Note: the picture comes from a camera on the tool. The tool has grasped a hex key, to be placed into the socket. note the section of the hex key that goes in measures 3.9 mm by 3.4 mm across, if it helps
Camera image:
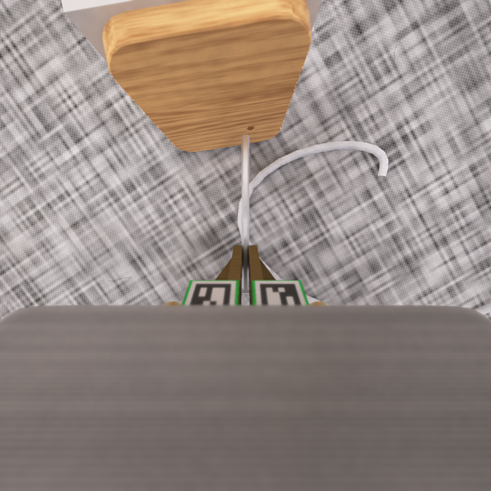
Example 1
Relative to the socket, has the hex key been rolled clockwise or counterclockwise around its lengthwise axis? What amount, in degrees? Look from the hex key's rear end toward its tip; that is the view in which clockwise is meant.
Can't tell exactly from this view: probably between 19° clockwise and 40° counterclockwise. I'd look again from closer, or from another side.

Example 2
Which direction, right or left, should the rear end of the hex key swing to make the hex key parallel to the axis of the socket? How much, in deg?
Right, 9°

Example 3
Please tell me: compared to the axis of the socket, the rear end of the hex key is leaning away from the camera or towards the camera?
Away

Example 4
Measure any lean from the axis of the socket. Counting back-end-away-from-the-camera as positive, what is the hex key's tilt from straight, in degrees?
2 degrees
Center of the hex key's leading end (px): x=245, y=135
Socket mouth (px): x=250, y=128
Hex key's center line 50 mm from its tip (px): x=245, y=236
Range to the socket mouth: 11.4 cm
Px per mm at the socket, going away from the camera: 0.9
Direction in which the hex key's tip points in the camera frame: [0.00, -0.99, -0.16]
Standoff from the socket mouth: 0.25 cm
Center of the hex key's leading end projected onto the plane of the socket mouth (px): x=244, y=130
